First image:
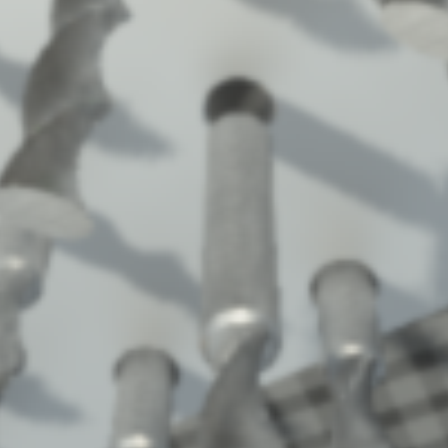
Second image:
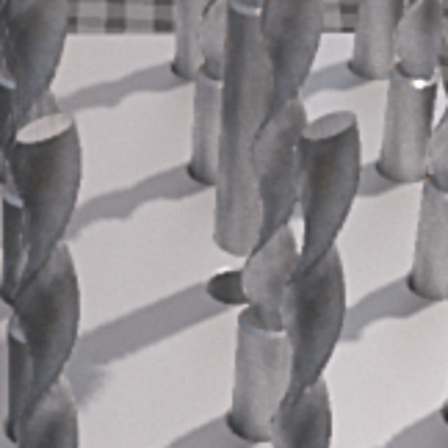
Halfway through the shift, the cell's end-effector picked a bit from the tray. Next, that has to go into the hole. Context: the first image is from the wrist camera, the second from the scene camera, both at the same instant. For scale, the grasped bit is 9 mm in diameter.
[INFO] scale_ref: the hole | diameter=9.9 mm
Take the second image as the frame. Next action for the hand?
It's lined up and straight, so guide it straight in.
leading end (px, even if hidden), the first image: [238, 139]
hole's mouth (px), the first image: [238, 110]
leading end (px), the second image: [239, 243]
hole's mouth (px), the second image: [235, 285]
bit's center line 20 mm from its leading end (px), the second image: [246, 144]
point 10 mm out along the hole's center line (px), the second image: [238, 238]
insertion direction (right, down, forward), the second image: [-0.07, 0.75, 0.65]
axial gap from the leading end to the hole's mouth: 9.2 mm
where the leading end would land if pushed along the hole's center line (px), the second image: [236, 286]
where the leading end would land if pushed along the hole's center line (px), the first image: [238, 109]
